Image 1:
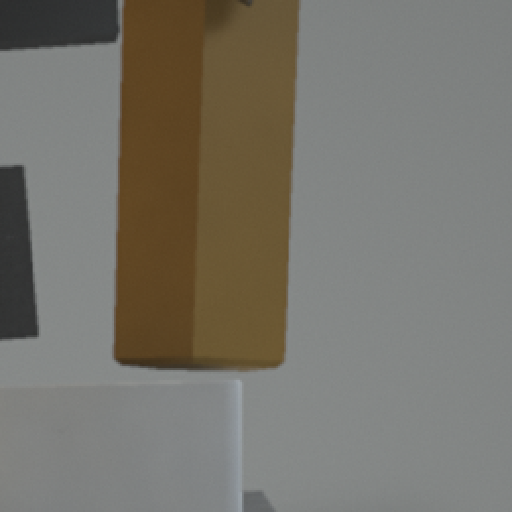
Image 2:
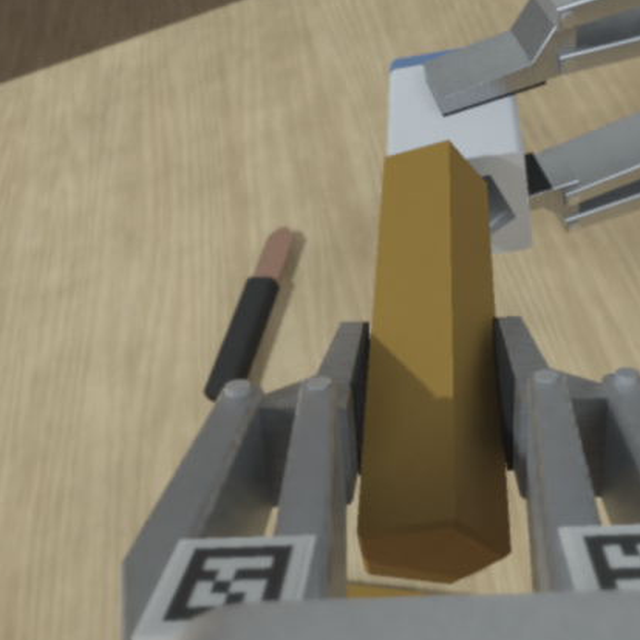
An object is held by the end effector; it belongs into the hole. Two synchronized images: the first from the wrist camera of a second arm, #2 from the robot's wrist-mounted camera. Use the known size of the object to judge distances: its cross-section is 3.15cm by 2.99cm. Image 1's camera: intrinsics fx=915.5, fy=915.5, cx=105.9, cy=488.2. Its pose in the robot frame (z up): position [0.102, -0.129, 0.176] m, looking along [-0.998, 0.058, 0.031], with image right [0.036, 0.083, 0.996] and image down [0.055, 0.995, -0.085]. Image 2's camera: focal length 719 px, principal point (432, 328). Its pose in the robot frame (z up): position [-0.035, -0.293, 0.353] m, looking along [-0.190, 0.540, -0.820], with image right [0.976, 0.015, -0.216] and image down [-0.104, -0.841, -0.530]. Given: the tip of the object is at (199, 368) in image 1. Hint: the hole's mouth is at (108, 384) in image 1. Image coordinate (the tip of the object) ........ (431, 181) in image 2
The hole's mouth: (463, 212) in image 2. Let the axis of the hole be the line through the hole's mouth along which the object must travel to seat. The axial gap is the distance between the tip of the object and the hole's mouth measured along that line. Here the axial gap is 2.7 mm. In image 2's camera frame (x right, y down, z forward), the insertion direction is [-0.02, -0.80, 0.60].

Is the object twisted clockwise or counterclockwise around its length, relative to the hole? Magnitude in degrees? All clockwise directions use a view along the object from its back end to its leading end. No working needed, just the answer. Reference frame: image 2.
Counterclockwise, 8.3 deg

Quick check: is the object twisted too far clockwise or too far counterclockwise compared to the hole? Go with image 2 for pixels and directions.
counterclockwise

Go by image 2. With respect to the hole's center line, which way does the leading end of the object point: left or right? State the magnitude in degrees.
Right, 1.1 deg

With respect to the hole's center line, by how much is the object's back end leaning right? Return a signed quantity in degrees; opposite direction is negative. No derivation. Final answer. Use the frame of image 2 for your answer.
-1.1

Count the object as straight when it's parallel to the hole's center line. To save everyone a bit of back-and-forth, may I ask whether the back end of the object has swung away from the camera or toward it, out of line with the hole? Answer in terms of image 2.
Toward

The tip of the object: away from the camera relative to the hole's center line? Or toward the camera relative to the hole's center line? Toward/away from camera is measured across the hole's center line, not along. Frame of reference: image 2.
Toward

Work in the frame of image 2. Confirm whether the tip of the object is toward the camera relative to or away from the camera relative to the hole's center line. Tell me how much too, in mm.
Toward, 16.2 mm
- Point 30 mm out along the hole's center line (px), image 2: (467, 285)

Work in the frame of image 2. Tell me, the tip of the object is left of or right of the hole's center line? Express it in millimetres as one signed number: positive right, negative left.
-9.5

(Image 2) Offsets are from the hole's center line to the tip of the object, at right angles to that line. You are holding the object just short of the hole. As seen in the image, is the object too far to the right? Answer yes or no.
No
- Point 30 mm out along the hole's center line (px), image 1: (104, 215)
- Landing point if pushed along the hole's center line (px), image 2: (431, 174)
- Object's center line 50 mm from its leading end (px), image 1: (208, 95)
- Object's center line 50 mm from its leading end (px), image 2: (430, 308)
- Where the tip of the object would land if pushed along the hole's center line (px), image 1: (199, 382)

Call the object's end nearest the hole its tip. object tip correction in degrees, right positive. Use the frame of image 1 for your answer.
2.8
